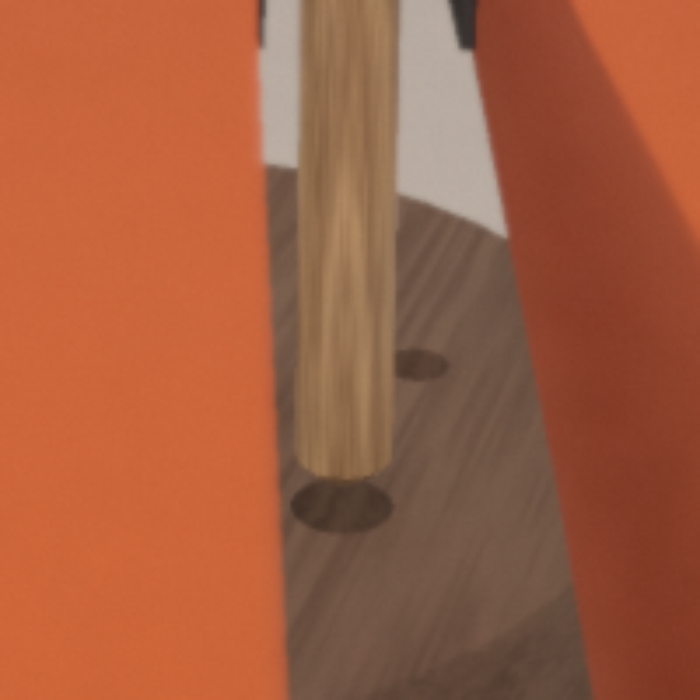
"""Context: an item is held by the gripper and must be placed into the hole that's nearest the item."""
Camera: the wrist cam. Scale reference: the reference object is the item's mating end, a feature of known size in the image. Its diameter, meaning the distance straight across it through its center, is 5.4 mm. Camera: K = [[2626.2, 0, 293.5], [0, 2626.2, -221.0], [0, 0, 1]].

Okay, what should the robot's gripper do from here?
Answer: It's lined up and straight, so slide it straight in.

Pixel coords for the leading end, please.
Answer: [343, 467]

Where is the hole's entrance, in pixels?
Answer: [341, 505]

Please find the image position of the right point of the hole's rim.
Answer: [392, 506]

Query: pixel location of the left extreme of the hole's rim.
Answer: [290, 504]

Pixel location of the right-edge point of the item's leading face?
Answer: [377, 467]

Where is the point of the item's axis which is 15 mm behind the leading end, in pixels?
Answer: [347, 220]

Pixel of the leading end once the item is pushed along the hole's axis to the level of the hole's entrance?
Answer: [343, 505]

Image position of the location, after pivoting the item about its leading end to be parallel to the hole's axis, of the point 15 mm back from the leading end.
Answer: [348, 224]
